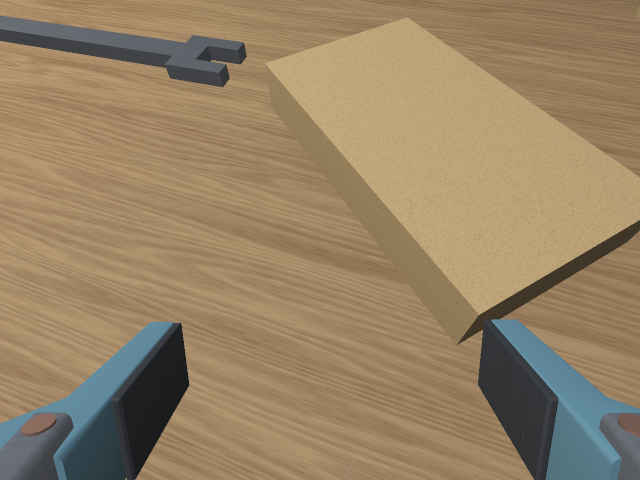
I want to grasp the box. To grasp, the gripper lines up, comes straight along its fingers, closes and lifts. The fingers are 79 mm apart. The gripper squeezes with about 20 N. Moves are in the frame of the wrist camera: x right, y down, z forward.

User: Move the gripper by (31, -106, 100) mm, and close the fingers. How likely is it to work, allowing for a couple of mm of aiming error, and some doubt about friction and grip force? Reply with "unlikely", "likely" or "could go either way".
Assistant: unlikely

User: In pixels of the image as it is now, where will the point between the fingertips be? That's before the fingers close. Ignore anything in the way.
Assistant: (383, 97)

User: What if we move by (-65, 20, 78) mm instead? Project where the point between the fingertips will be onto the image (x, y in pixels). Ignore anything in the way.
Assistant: (189, 347)

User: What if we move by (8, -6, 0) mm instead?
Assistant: (362, 331)
